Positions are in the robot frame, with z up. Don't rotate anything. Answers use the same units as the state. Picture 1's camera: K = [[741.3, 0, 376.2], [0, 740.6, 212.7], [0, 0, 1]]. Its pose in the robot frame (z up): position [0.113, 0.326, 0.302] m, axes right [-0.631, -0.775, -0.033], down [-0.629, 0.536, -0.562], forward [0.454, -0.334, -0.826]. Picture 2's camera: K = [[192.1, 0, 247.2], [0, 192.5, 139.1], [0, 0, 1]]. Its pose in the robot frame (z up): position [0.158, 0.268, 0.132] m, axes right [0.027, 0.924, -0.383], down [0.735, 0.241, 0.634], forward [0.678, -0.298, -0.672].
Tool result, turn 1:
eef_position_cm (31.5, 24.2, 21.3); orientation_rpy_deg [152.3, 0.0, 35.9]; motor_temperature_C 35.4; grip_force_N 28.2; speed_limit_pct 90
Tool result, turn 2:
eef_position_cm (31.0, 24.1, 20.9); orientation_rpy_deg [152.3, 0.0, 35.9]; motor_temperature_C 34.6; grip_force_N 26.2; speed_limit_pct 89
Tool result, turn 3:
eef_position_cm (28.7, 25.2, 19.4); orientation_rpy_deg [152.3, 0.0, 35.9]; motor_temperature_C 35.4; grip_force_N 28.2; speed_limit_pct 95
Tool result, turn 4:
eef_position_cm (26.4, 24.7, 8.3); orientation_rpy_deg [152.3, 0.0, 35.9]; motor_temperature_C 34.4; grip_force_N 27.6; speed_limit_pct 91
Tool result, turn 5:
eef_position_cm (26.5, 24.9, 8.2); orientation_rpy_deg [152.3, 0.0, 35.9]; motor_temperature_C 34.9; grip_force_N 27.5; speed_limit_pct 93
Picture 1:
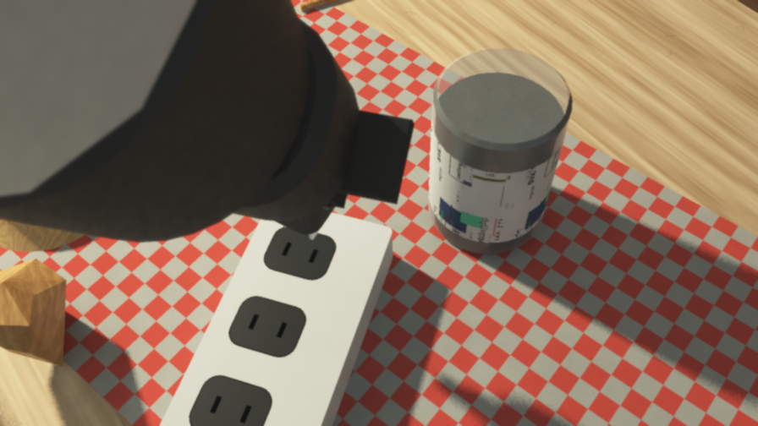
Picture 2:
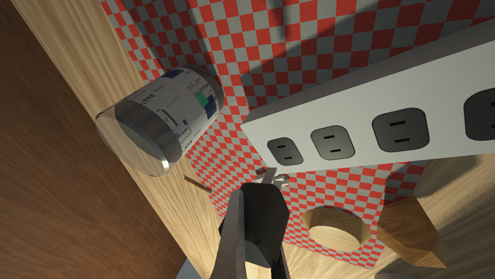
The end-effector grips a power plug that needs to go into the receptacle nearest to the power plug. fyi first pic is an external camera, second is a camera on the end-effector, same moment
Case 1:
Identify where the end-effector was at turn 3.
(28.7, 25.2, 19.4)

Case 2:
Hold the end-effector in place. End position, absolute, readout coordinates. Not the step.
(26.5, 24.9, 8.2)

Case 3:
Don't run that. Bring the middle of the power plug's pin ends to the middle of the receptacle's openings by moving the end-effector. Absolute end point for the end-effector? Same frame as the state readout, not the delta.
(27.3, 24.9, 5.2)
